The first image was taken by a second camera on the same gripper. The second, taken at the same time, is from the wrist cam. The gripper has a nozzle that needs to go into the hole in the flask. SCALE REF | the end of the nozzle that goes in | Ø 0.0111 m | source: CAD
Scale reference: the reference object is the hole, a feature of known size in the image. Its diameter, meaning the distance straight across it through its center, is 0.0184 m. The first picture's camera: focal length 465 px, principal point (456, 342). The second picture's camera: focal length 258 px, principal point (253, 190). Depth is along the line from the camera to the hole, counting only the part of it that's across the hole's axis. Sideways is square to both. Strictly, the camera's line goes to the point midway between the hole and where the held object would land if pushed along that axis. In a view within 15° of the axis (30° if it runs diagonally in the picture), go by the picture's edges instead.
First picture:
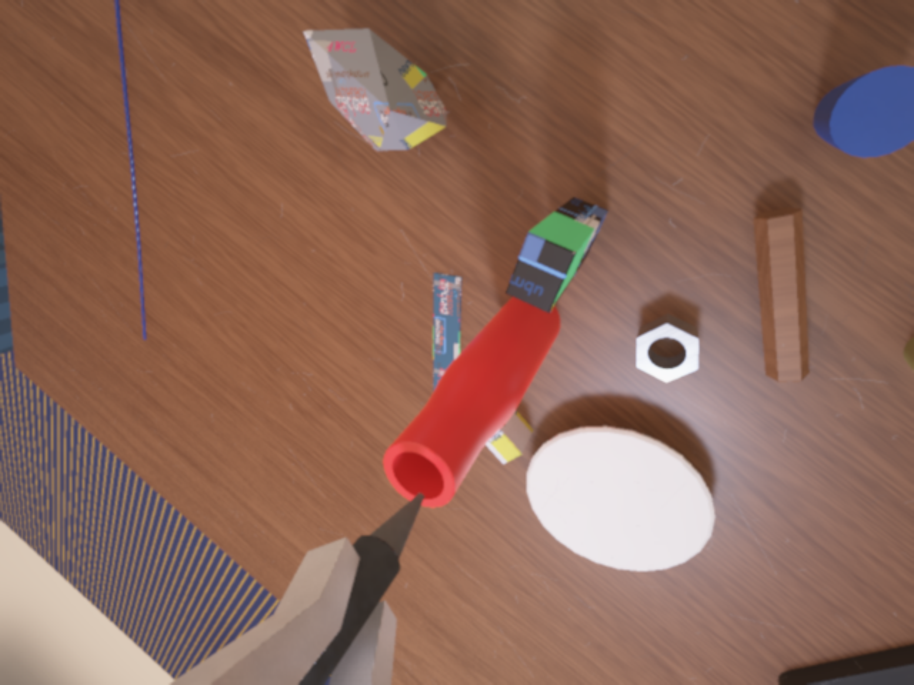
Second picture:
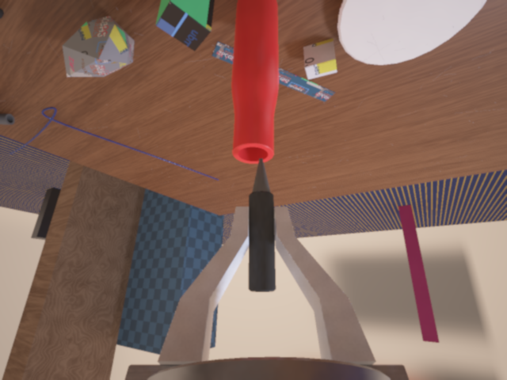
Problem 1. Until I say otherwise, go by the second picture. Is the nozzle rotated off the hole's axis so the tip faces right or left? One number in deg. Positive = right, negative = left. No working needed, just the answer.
-1.4
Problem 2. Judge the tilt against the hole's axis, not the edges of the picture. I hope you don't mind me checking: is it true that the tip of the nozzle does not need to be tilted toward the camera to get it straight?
Yes
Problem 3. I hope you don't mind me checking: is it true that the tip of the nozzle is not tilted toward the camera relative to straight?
No
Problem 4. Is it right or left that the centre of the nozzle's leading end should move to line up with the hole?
left
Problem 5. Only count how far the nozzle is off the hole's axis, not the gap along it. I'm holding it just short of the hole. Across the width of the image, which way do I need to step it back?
To the left.
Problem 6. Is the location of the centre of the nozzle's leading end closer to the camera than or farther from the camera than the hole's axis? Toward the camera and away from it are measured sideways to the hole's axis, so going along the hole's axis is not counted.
closer
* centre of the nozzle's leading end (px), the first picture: (421, 495)
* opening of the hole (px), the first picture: (417, 475)
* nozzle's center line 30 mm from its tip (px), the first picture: (361, 577)
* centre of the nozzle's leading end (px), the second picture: (260, 158)
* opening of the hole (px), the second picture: (253, 154)
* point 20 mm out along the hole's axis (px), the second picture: (252, 185)
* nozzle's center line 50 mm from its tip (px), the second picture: (261, 243)
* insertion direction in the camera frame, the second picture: [0.02, -0.93, 0.36]
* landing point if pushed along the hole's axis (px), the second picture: (261, 153)
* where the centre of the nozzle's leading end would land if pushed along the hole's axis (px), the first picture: (426, 488)
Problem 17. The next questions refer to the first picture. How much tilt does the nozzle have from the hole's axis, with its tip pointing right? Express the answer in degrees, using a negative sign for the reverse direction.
1.4
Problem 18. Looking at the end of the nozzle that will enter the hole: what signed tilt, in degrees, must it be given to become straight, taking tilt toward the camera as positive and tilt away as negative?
-4.1°
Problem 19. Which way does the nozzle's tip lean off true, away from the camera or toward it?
Toward
